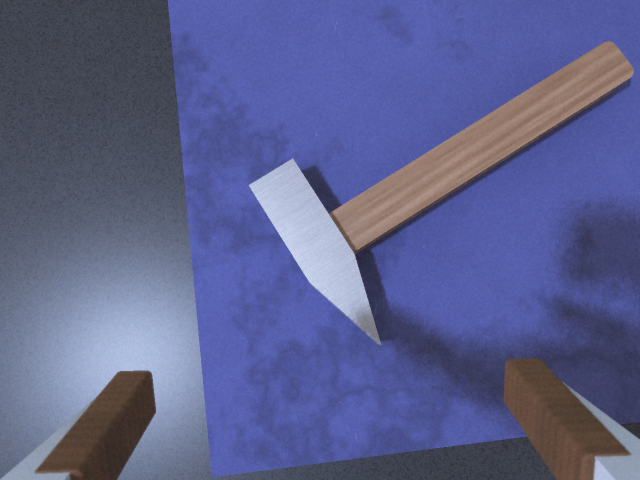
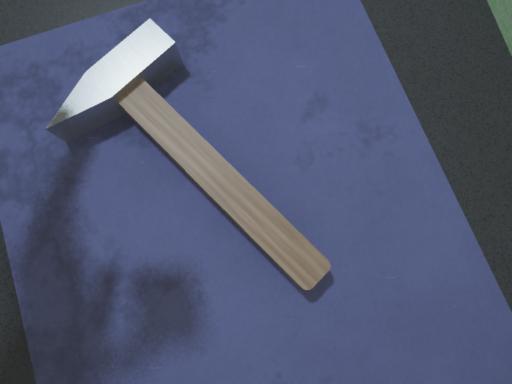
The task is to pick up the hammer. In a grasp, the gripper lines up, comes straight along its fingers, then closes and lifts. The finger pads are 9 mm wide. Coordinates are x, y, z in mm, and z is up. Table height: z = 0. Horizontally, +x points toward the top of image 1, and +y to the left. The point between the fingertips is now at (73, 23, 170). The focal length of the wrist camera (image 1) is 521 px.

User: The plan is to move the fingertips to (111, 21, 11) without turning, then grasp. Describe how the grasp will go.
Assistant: It's held firmly, and lifts cleanly.

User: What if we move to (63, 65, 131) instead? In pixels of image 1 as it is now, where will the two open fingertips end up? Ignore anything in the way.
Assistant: (59, 406) and (324, 398)

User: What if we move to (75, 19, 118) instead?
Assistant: (219, 364) and (465, 356)

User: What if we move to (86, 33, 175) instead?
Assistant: (108, 339) and (467, 328)

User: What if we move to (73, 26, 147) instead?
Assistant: (170, 382) and (464, 372)

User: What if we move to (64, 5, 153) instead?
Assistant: (242, 416) and (551, 407)

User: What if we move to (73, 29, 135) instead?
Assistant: (173, 374) and (444, 366)

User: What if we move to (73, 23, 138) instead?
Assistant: (190, 375) and (467, 367)
